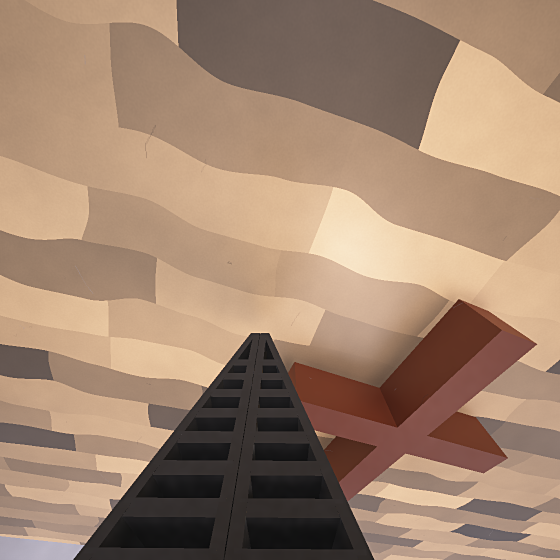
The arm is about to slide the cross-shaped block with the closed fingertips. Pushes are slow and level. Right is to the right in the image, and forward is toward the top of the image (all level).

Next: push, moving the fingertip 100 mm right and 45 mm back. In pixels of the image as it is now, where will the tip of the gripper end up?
[438, 405]

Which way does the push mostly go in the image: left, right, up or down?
right

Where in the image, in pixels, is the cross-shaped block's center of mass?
[391, 419]

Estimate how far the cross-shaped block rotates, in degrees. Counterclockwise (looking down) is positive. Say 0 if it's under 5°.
-20
